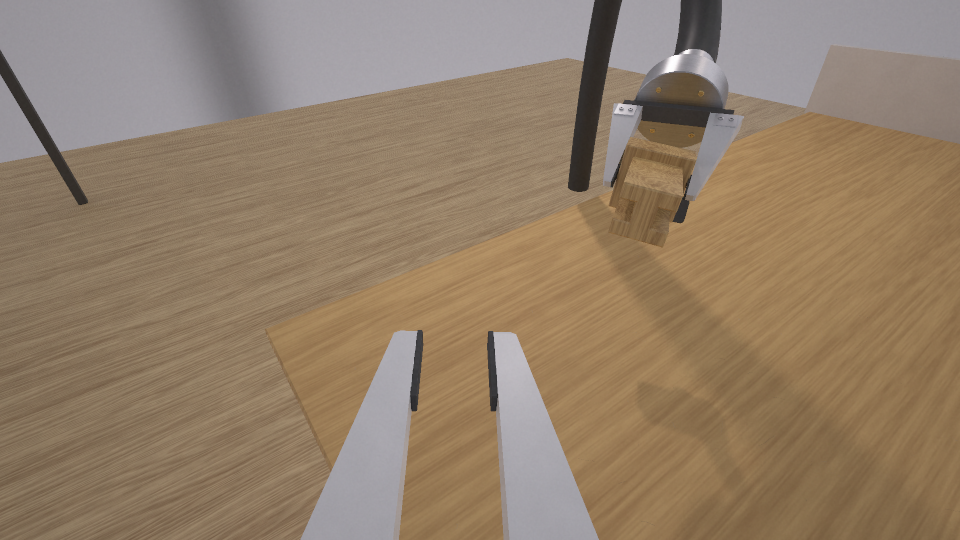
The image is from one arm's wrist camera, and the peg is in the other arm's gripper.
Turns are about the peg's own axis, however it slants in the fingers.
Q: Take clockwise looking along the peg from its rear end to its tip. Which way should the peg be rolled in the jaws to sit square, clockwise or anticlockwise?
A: clockwise
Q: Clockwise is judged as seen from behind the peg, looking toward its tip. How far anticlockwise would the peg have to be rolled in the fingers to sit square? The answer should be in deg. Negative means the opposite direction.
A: -6
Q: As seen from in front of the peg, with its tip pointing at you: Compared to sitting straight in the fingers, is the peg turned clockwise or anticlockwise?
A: clockwise
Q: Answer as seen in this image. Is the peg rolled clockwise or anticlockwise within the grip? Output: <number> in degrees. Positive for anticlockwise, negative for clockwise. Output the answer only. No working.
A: -6
